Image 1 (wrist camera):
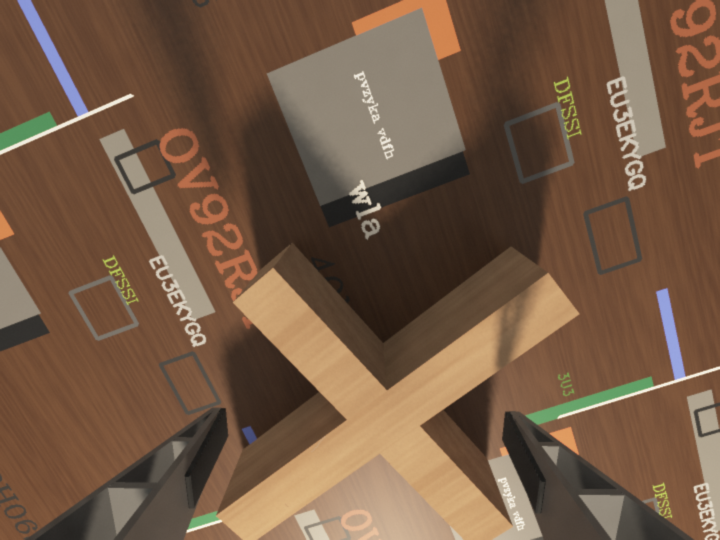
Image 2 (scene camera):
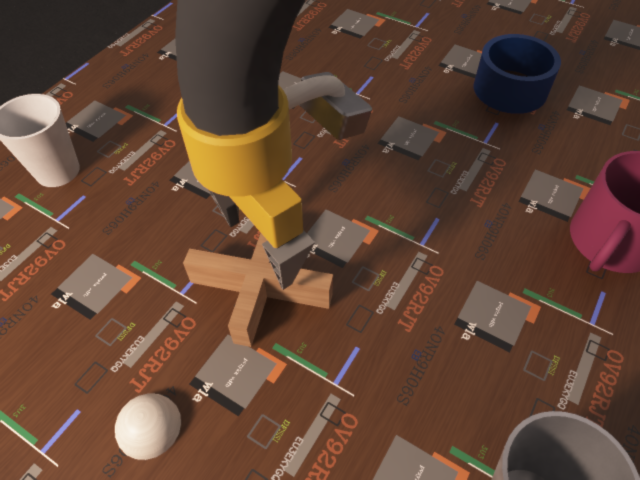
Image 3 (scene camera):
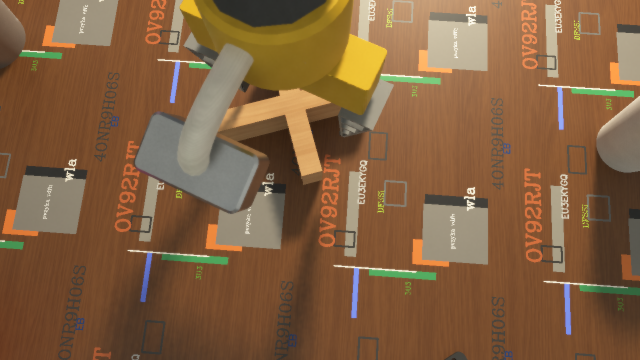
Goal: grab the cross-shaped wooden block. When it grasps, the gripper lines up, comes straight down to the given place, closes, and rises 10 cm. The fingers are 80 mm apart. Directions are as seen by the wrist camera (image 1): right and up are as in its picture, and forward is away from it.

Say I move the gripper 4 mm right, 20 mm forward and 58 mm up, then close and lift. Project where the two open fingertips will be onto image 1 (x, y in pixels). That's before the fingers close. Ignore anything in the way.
(258, 229) and (497, 230)

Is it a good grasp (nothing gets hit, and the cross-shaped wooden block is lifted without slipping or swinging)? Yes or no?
No
